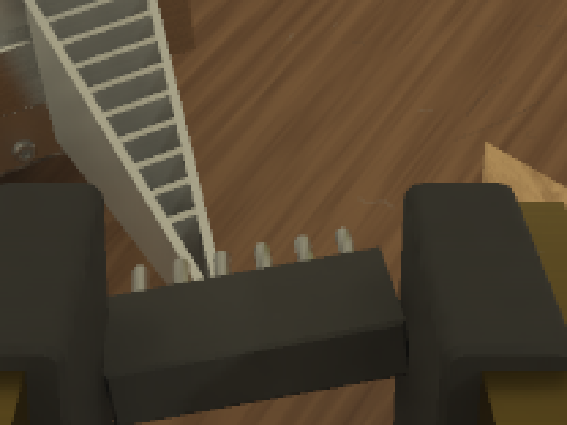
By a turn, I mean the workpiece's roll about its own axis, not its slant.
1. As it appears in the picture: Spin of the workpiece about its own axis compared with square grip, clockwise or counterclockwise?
Counterclockwise

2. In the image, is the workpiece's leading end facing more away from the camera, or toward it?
Away

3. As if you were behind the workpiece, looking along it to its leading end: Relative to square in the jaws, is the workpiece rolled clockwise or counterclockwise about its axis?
Counterclockwise

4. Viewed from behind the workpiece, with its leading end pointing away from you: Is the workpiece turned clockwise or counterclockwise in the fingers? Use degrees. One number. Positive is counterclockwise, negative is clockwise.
10
